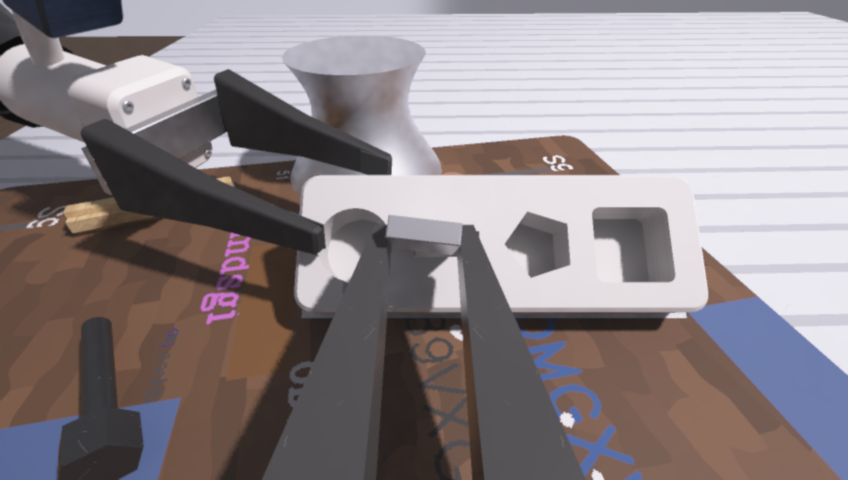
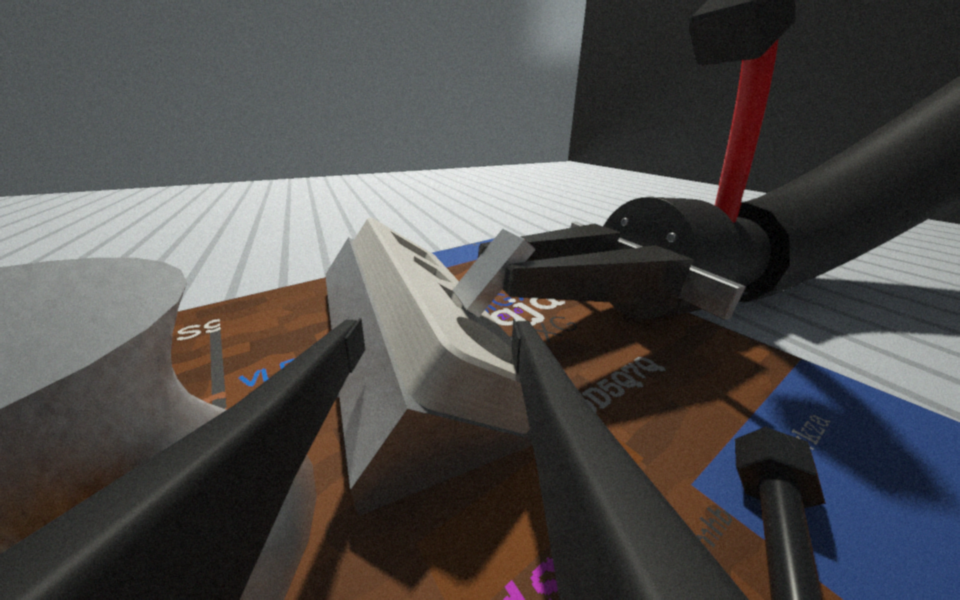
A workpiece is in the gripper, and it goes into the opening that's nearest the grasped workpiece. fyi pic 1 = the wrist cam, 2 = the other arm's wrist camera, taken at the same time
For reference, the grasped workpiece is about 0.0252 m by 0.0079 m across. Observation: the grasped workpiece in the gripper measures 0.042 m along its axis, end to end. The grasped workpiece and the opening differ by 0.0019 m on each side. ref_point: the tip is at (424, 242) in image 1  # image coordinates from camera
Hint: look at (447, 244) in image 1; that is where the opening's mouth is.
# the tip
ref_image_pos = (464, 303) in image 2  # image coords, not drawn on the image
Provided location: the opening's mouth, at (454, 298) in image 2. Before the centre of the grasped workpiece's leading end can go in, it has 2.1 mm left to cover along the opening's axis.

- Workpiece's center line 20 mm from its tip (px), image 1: (424, 237)
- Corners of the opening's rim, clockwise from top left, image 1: (414, 231), (479, 231), (480, 257), (414, 257)
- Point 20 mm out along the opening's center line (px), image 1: (450, 234)
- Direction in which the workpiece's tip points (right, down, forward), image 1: [0.00, 0.11, 0.99]
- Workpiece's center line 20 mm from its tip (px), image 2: (490, 272)
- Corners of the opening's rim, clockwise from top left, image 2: (437, 282), (453, 291), (474, 315), (456, 306)
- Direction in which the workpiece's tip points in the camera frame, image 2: [-0.63, 0.77, 0.09]
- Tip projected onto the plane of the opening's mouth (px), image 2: (462, 306)
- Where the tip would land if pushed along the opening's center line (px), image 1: (424, 243)
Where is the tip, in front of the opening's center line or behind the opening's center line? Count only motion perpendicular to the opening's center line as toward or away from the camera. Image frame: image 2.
In front
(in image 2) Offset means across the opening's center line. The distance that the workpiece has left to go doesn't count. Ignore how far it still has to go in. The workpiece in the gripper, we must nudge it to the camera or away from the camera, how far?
Away from the camera, 9 mm.
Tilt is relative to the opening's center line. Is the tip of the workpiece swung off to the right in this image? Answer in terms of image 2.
No.
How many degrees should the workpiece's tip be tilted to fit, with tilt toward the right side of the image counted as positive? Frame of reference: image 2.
5°
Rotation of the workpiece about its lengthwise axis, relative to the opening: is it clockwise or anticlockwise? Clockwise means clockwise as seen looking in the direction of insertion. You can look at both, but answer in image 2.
Clockwise
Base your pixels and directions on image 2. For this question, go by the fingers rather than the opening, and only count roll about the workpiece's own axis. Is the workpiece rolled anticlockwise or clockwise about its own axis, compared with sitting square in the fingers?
Clockwise
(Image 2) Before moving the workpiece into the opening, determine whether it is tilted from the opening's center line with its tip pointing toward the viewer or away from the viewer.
Toward
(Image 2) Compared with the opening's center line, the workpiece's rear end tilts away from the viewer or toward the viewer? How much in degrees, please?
3° away
